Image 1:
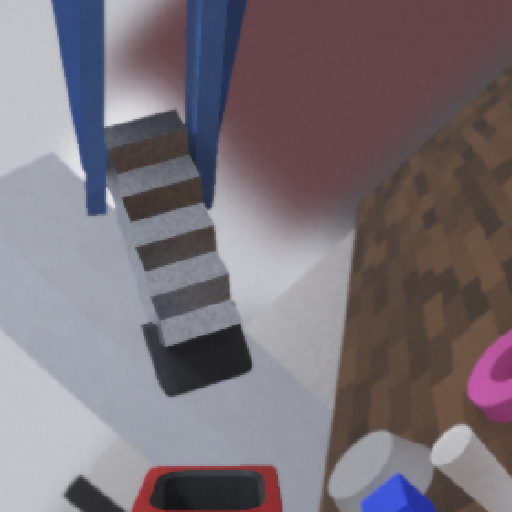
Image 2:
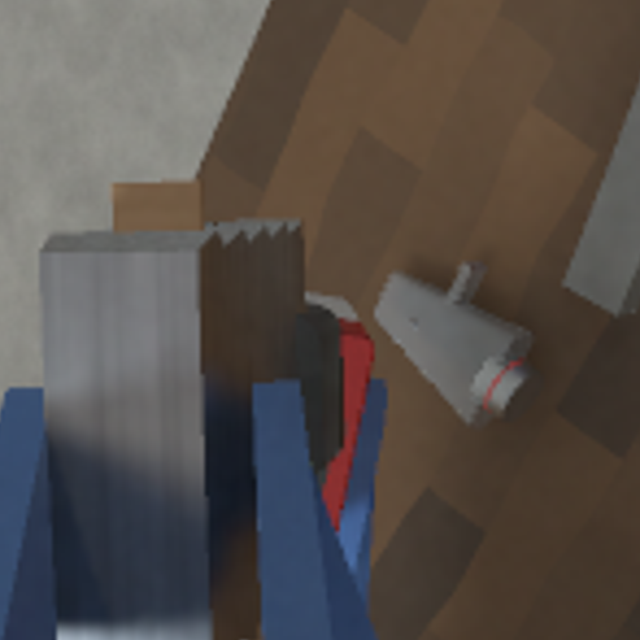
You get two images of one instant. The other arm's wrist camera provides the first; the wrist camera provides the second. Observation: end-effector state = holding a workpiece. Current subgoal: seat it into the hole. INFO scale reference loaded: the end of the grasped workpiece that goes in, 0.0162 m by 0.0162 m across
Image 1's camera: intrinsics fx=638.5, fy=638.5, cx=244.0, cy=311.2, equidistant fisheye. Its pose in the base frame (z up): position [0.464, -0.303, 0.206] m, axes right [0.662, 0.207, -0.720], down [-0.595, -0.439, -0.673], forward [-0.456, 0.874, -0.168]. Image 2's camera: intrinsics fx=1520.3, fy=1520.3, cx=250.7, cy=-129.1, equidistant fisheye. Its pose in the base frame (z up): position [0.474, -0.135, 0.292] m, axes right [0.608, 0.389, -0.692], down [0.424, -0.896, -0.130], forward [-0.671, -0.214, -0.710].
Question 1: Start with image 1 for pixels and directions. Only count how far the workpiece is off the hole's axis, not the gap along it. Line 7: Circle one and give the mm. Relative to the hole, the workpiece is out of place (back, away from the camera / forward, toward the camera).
Back, away from the camera, 8 mm
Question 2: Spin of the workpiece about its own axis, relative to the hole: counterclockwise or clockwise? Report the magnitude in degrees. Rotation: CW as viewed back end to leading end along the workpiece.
13 deg counterclockwise
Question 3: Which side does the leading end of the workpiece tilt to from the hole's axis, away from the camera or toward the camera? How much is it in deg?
2 deg toward
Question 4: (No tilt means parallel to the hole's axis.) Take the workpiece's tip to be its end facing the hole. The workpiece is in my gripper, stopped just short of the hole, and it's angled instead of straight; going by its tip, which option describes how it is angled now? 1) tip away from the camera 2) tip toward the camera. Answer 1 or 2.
2
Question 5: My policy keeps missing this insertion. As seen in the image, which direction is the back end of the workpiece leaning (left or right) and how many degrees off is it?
Left, 15 degrees
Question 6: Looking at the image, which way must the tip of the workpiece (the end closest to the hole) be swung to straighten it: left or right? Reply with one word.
left
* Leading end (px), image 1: (205, 379)
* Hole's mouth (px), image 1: (208, 488)
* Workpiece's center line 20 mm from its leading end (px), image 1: (173, 272)
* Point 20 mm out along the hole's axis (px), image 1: (204, 376)
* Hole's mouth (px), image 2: (247, 424)
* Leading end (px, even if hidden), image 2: (263, 384)
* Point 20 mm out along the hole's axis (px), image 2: (252, 469)
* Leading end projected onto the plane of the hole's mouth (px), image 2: (258, 352)
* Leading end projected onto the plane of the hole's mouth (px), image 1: (209, 472)
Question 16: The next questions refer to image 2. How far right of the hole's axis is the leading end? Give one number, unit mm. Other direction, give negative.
1
